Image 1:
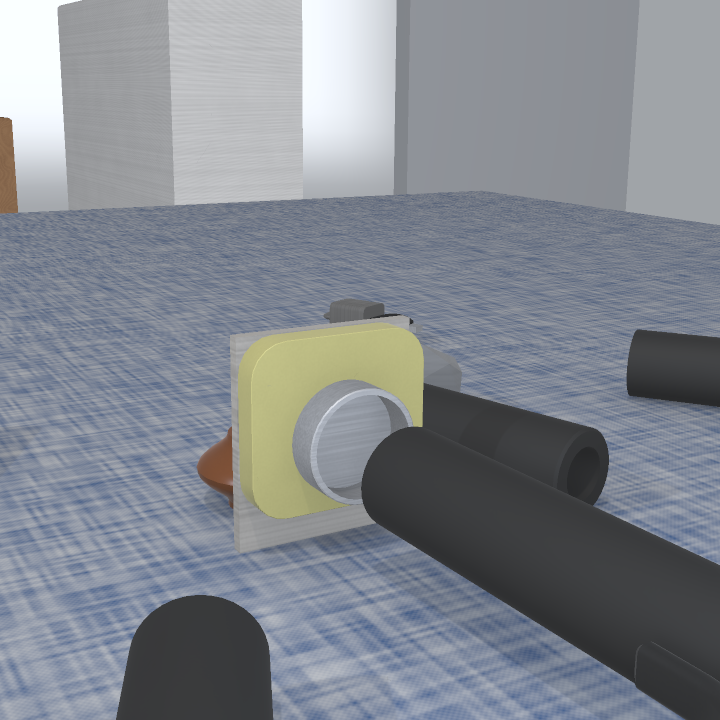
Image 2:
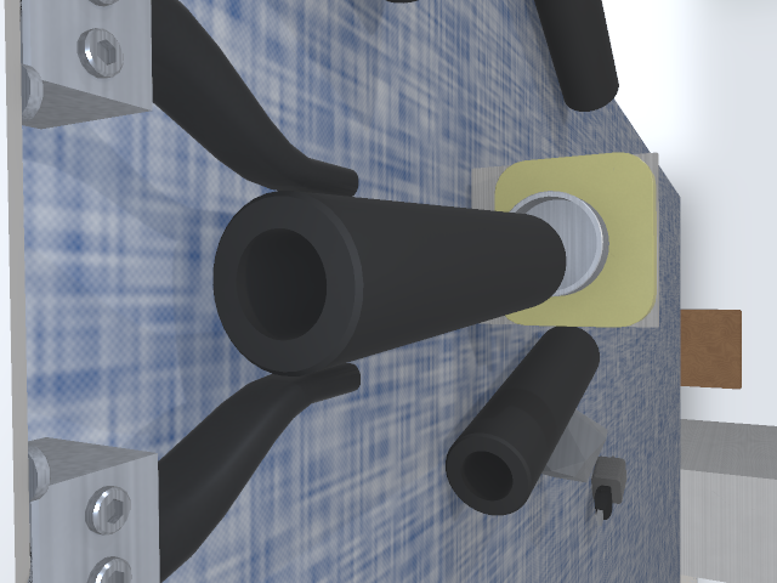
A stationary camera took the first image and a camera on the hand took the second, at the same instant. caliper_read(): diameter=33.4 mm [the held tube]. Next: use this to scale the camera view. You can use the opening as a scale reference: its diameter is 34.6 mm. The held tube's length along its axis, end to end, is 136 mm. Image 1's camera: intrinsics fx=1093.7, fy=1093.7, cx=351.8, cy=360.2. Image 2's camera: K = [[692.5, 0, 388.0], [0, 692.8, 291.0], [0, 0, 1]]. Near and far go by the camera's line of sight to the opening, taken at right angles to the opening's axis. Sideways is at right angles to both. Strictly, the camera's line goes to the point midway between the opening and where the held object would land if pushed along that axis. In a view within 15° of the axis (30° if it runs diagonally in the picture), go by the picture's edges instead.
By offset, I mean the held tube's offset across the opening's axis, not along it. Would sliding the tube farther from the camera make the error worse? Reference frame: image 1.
Yes
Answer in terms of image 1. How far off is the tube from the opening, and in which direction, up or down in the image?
2 mm down
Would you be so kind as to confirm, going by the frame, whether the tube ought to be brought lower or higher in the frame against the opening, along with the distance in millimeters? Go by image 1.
Higher, 2 mm
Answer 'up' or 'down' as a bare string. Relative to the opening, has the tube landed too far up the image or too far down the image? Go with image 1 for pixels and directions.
down
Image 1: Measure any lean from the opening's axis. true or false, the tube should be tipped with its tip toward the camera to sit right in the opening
false
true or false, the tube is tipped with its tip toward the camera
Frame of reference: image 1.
true
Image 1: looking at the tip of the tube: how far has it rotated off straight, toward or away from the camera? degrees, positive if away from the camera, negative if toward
-3°
